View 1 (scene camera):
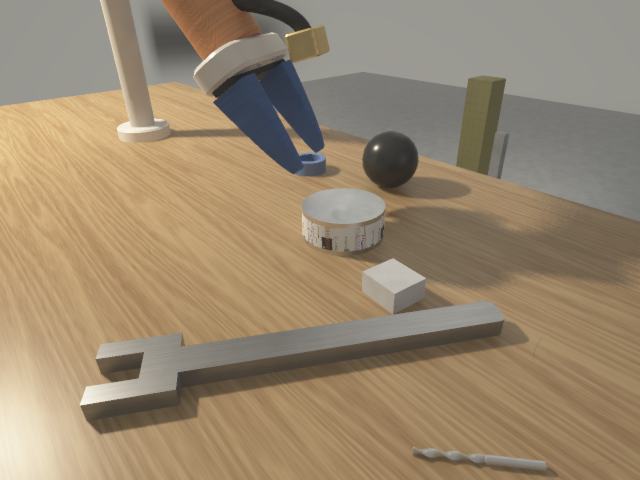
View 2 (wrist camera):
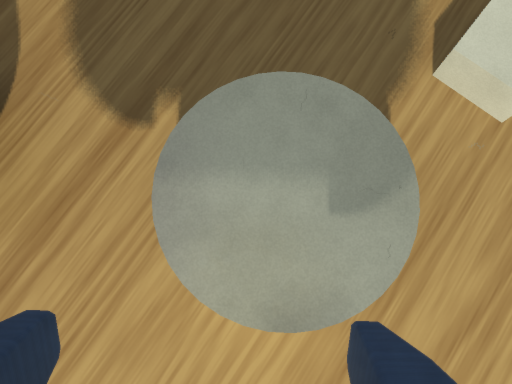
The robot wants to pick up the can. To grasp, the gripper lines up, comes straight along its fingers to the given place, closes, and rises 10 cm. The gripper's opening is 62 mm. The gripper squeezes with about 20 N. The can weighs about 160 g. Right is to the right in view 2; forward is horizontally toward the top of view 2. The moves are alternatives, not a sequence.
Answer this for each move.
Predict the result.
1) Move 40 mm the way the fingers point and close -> The fingers miss it, and close on air.
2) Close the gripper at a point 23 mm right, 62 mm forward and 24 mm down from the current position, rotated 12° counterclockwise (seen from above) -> The fingers miss it, and close on air.
